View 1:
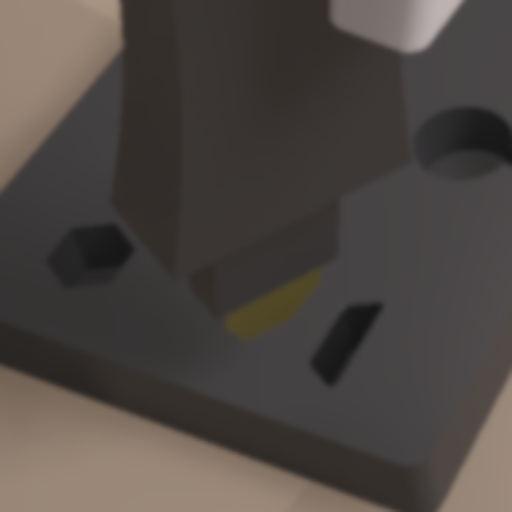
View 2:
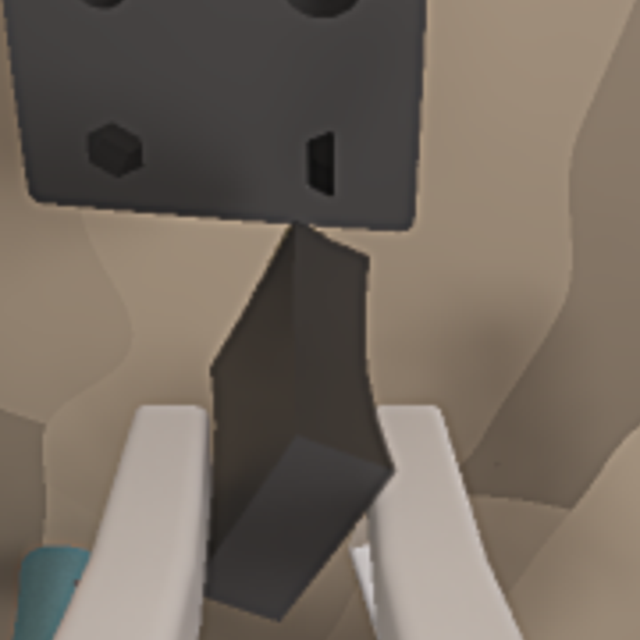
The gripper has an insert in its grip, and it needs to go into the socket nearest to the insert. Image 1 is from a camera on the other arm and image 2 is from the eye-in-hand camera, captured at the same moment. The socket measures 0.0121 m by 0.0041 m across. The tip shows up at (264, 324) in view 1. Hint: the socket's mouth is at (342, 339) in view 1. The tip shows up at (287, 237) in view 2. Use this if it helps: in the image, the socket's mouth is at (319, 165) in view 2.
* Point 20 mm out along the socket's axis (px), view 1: (316, 223)
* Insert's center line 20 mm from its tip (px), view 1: (264, 194)
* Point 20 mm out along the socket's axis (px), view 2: (304, 237)
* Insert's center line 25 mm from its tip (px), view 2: (287, 327)
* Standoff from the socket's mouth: 10 mm
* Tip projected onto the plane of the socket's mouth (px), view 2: (296, 201)
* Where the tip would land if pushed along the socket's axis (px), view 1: (279, 379)
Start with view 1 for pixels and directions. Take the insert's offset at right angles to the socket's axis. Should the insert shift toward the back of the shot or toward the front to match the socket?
Toward the back
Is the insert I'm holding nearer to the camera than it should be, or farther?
It's nearer than it should be.
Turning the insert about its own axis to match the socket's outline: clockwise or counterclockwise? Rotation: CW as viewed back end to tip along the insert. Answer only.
Counterclockwise
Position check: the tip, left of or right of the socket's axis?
Left
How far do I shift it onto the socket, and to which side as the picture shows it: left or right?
8 mm to the right
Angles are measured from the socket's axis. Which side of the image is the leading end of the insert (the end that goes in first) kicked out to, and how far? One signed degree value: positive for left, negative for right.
10°
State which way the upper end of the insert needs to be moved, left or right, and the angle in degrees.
Left, 10 degrees
